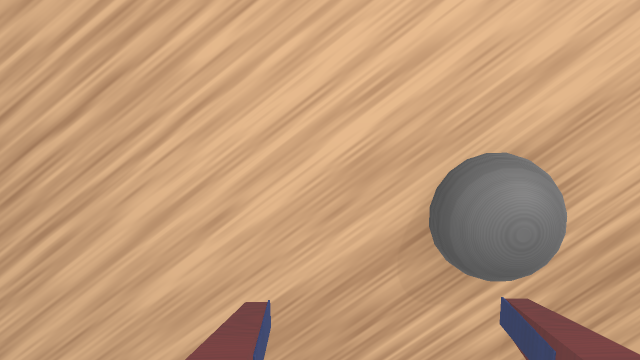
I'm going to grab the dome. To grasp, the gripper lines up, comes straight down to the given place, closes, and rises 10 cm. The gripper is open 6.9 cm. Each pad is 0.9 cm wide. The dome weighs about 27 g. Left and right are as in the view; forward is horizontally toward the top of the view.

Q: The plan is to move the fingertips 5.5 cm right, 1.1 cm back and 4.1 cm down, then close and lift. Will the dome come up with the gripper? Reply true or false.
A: false

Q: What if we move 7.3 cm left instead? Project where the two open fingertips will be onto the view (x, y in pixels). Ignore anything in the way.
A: [29, 313] and [258, 310]

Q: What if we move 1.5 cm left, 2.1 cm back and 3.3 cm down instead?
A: [242, 320] and [419, 318]

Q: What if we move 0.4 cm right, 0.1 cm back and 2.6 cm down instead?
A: [290, 280] and [480, 278]

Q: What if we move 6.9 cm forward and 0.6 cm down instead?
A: [268, 79] and [509, 75]

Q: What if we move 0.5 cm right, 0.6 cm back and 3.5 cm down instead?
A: [295, 284] and [474, 282]

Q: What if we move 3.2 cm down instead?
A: [280, 271] and [463, 268]
